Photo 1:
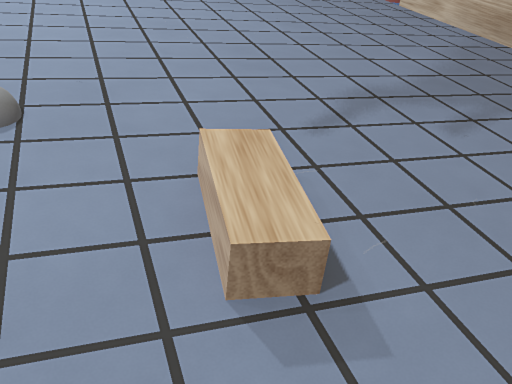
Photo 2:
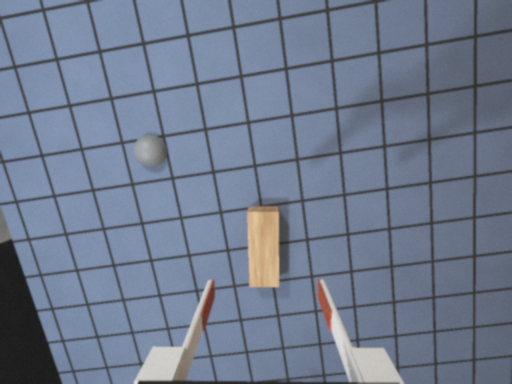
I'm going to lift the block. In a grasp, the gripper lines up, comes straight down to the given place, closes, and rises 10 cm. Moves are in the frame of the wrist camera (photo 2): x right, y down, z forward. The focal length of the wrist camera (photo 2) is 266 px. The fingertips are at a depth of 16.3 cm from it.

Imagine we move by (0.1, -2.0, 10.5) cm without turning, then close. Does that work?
No

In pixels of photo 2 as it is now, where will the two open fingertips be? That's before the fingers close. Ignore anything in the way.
(231, 230) and (294, 230)
